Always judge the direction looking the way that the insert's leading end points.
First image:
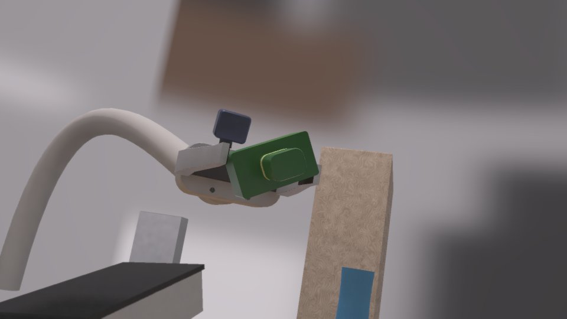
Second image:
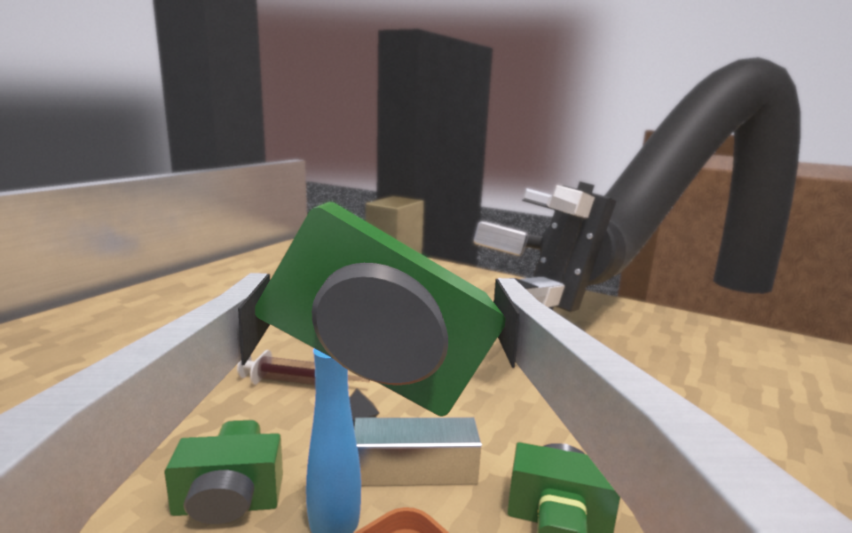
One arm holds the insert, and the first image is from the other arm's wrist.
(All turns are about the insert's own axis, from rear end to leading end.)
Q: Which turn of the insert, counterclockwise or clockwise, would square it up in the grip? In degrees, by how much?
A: 29 degrees counterclockwise
